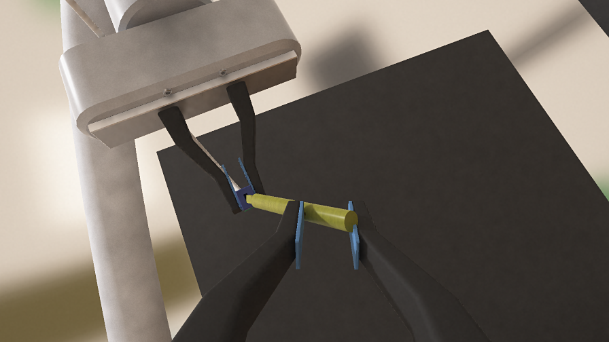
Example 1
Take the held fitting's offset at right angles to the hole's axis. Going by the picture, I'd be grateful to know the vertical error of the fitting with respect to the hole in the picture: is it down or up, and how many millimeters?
Down, 1.1 mm
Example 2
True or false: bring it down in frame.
False
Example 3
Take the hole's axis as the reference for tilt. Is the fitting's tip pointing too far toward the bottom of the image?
No
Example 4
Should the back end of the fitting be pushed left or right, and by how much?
Left, 24°
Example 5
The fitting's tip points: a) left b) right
a
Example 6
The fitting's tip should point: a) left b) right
b
